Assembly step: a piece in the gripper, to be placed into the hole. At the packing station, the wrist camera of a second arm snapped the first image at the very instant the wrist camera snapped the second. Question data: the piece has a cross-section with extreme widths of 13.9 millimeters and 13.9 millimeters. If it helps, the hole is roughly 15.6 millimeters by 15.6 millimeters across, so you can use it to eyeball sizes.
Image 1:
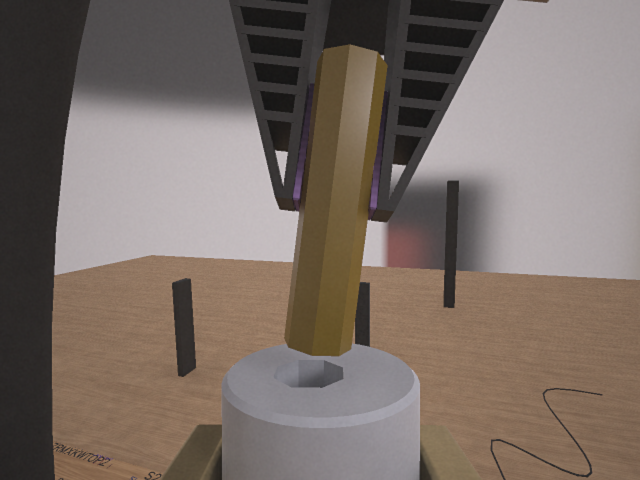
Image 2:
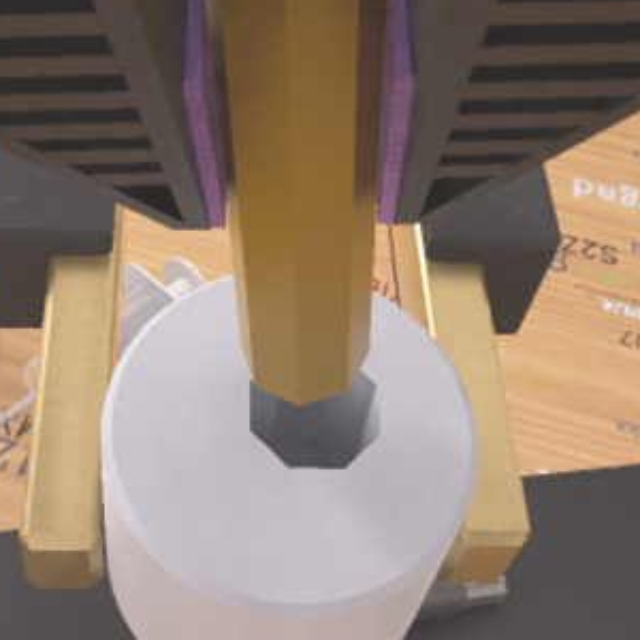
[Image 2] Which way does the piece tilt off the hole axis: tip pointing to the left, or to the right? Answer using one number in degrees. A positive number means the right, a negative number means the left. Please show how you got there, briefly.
Tip at [304, 348]
50 mm back along its center line: [296, 26]
If it were straight, that would be at [370, 34]
The difference has a component of 73.2 px to the left
At about 11.91 px/mm, that's 73.2 / 11.91 = 6.1 mm
Its back end leans asin(6.1 / 50) = 7° that way, so its tip points to the right
=> 7

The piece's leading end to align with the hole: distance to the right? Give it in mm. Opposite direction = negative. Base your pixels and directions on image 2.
2.6

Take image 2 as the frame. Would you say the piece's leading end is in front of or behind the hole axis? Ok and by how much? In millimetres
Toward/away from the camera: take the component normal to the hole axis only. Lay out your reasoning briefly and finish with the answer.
Image 2: tip at [304, 348], hole at [314, 407]
Image 1: tip at [317, 343], hole at [309, 372]
Let g be the gap along the axis, d the offset away from image 2's camera, and s the offset to the right in image 2
s ≈ -2.6 mm
In image 2 it looks 6.2 mm out along the axis: 0.49 g + 0.87 d + 0.02 s = 6.2
In image 1 it looks 5.9 mm out along the axis: 0.93 g - 0.36 d + 0.11 s = 5.9
Solving: g = 7.7 mm, d = 2.8 mm
=> 2.8 mm behind

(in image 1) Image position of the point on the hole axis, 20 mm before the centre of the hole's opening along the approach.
[309, 285]

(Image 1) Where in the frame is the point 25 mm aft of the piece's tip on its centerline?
[331, 230]

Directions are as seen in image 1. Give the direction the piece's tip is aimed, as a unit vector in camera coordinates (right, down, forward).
[-0.12, 0.99, 0.04]

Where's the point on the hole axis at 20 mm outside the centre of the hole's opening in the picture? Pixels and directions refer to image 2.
[336, 315]

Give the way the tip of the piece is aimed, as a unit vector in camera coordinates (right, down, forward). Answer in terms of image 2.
[0.02, 0.68, 0.73]

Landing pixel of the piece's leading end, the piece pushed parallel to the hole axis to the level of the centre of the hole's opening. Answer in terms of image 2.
[297, 381]

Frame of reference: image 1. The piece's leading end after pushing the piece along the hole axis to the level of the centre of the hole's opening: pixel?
[317, 378]

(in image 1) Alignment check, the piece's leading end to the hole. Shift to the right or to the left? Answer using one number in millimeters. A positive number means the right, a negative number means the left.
-1.8

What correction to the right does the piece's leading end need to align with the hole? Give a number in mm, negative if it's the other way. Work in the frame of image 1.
-1.8
